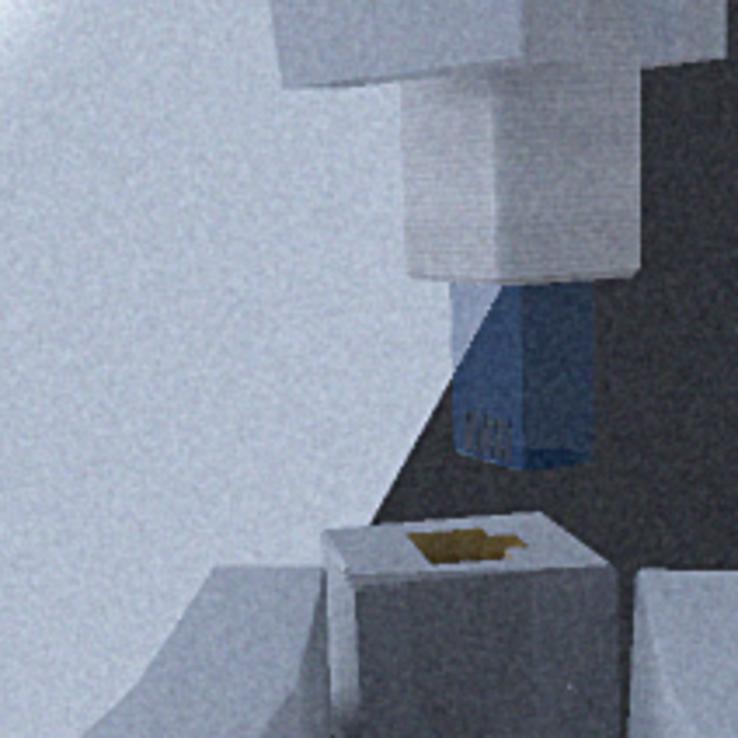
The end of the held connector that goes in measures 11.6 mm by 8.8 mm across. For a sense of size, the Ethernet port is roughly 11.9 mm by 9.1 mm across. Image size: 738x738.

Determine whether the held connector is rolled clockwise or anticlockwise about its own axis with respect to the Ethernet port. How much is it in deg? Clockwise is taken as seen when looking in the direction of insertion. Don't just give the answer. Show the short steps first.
Across its leading end, its midline runs from x=476, y=463 to x=566, y=452
Matched to the Ethernet port, that would run from x=470, y=461 to x=572, y=454
So it's rolled about 16° anticlockwise
Answer: 16° anticlockwise
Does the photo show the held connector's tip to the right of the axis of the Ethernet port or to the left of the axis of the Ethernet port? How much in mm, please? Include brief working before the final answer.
Leading end at x=522, y=457, Ethernet port at x=457, y=545
Gap along the axis ≈ 7.3 mm
Pushed straight in, it lands at x=524, y=542
Its miss has a component of 66.8 px to the right
Scale that way ≈ 11.83 px/mm
Offset = 66.8 / 11.83 = 5.6 mm
Answer: 5.6 mm right
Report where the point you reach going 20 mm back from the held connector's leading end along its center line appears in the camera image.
x=517, y=215
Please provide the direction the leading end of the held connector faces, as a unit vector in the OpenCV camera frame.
[0.05, 0.98, 0.21]
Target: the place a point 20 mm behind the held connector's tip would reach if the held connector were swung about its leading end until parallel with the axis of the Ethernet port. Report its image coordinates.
x=515, y=215
